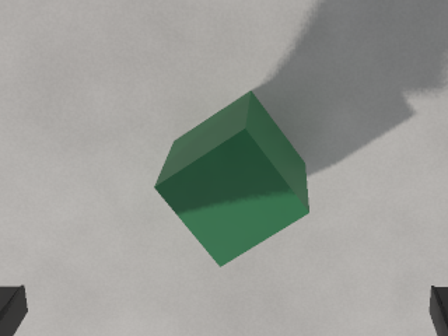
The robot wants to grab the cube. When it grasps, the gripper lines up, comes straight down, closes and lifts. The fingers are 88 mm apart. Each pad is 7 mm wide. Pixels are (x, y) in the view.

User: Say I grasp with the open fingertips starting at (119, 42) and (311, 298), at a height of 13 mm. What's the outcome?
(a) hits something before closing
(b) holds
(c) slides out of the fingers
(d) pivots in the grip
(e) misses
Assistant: b
